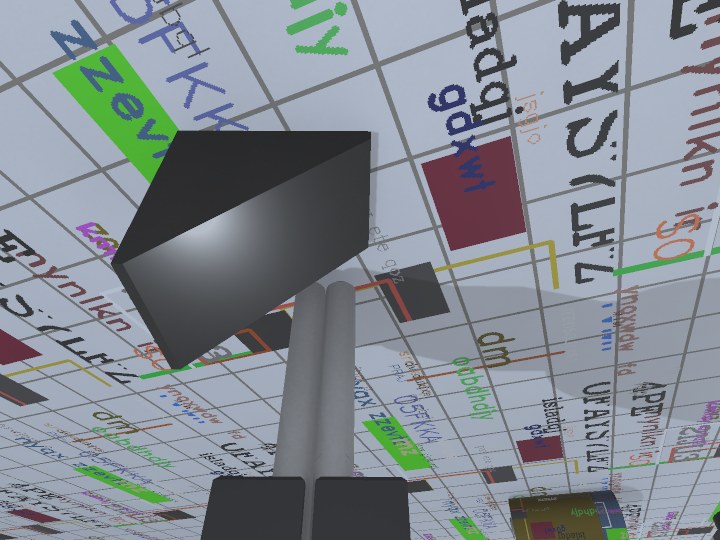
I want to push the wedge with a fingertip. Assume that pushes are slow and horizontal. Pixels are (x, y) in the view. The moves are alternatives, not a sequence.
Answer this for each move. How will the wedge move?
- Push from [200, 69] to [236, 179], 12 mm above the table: It slides along with almost no turn.
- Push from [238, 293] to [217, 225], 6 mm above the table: It slides, and turns clockwise by about 25° (seen from above).
